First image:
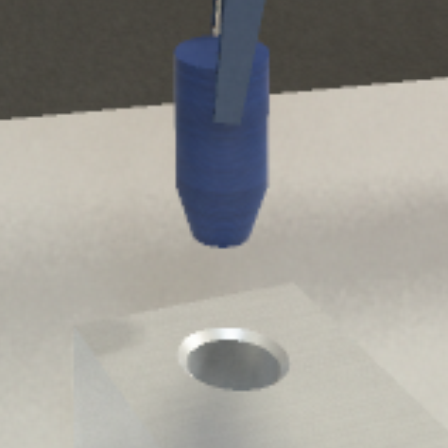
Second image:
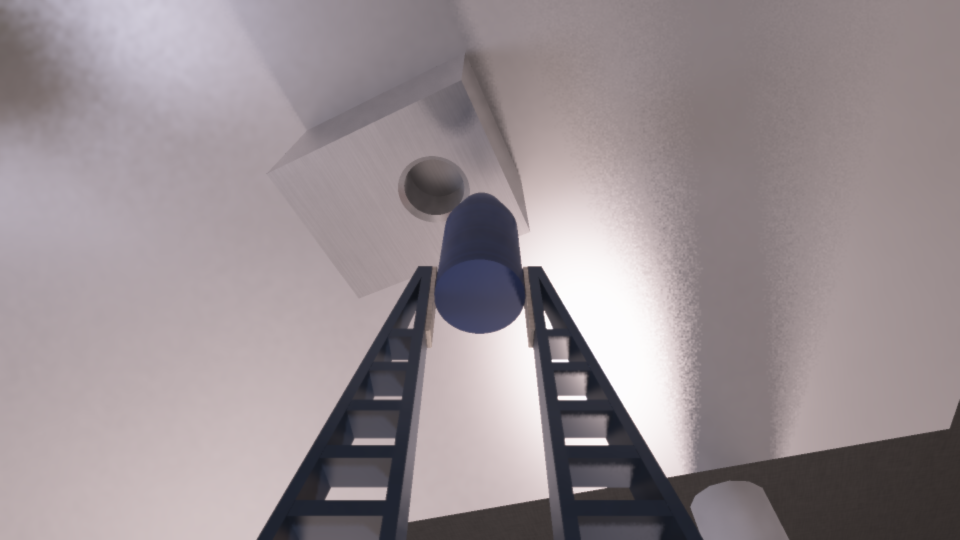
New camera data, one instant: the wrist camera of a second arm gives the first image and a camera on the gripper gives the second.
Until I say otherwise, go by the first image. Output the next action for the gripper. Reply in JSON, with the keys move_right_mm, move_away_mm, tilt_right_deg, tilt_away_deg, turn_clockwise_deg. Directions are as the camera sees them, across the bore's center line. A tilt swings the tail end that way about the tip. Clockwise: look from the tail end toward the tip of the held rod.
{"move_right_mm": 4.0, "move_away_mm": -16.8, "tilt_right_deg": 1, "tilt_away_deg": 1, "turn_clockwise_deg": 0}
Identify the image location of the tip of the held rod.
(220, 233)
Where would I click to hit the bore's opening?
(233, 357)
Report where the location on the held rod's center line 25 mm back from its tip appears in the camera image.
(221, 137)
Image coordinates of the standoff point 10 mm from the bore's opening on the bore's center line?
(234, 320)
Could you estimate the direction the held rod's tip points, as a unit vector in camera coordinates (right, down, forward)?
[0.05, 0.95, 0.31]
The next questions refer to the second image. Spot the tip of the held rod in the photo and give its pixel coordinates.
(481, 212)
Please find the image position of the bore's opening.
(433, 190)
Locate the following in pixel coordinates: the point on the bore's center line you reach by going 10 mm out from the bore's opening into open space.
(431, 202)
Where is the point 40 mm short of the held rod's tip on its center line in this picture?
(480, 283)
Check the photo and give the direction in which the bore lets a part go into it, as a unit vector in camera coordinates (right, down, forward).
[0.00, -0.55, 0.83]
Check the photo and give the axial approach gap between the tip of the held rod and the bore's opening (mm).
23.0 mm
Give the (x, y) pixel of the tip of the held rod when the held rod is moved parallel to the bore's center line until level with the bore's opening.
(481, 183)
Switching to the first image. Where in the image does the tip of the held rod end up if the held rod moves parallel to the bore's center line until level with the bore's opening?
(218, 318)
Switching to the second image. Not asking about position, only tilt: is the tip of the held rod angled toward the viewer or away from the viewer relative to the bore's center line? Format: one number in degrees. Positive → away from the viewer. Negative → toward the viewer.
1.3
